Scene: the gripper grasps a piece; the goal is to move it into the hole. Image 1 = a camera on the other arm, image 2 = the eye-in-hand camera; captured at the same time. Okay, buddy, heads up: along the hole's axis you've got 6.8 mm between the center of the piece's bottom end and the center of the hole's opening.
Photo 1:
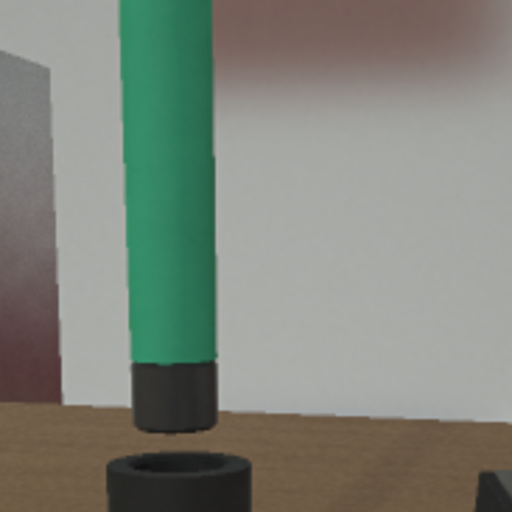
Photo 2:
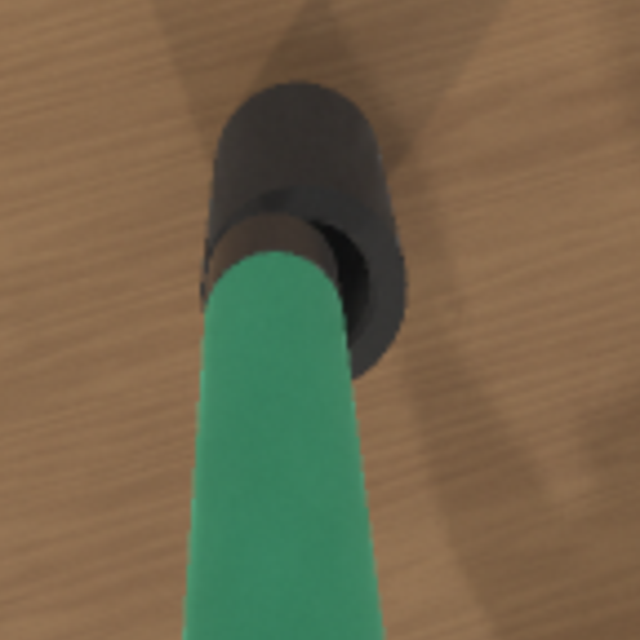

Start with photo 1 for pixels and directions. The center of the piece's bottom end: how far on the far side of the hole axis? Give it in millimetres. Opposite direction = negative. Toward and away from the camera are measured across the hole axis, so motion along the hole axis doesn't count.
7
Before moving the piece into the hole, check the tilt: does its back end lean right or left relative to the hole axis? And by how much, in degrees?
0°
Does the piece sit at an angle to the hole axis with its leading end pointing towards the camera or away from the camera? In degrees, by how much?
away, 2°
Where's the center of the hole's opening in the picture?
(178, 463)
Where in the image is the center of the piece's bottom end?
(175, 427)
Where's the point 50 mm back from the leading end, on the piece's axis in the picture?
(170, 189)
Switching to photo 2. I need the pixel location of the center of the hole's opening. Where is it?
(304, 289)
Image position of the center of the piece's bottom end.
(272, 275)
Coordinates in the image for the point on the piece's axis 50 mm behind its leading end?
(278, 461)
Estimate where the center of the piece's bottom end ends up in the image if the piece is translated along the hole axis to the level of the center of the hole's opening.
(272, 257)
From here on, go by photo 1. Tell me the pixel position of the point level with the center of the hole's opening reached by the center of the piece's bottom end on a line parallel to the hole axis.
(176, 458)
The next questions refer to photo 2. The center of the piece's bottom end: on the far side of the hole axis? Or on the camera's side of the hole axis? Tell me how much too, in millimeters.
camera's side, 5 mm
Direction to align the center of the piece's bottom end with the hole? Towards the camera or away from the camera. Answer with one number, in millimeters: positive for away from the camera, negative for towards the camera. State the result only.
5
